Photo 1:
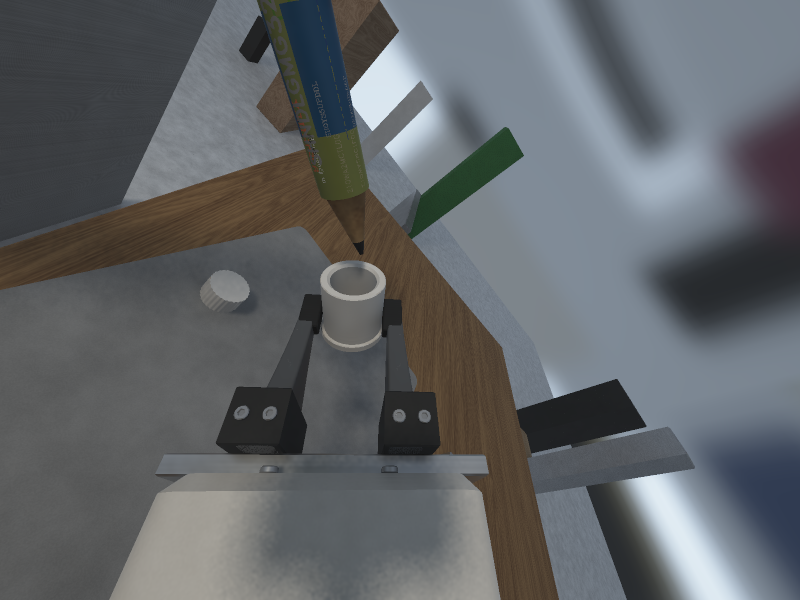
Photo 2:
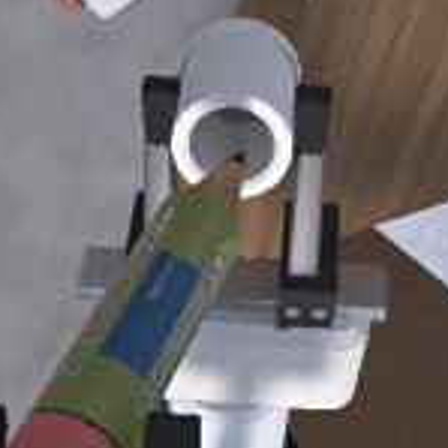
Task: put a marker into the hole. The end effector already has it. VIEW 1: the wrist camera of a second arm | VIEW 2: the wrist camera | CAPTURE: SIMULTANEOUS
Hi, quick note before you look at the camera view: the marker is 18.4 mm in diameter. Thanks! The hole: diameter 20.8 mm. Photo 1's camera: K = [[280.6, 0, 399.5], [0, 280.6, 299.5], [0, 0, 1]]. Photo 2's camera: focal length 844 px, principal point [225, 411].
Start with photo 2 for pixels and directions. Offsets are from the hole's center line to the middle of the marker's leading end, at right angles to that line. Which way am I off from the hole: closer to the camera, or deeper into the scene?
Closer to the camera.
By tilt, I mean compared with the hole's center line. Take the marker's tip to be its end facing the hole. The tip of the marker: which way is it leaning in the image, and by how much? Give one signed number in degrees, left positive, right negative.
-15°
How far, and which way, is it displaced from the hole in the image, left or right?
2.5 mm right
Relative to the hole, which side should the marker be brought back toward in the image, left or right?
Left
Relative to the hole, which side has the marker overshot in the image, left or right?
Right
